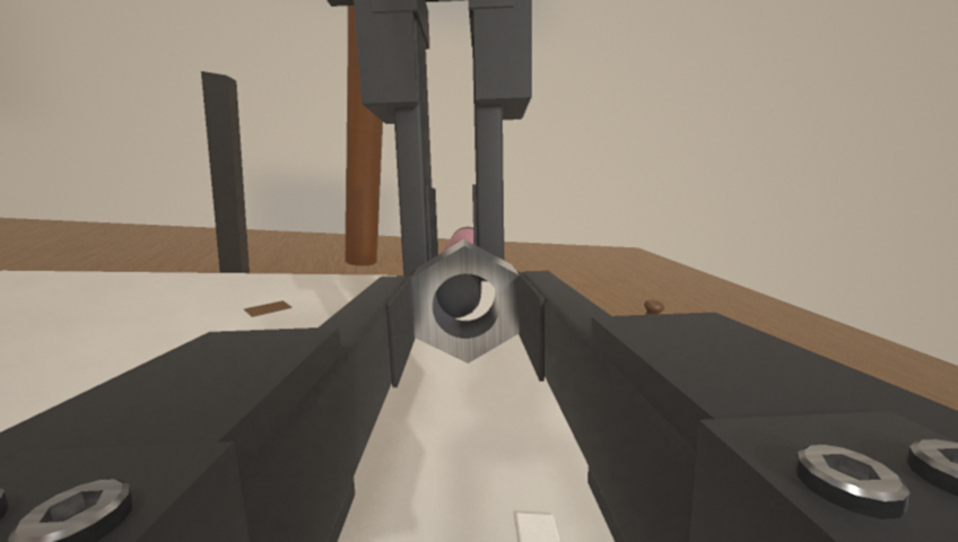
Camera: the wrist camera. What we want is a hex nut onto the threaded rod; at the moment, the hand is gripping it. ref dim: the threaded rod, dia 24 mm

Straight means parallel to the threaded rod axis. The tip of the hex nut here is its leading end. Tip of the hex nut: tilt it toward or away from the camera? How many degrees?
Toward, 2°
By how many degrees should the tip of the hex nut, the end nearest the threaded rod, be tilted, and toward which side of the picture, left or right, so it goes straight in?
3° to the right
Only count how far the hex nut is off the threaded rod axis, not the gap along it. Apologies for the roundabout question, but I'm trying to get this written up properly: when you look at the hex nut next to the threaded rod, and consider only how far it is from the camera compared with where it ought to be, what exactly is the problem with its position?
It's too close to the camera
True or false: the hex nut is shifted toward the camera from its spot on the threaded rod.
True
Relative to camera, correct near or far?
Far
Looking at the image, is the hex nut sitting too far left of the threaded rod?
No
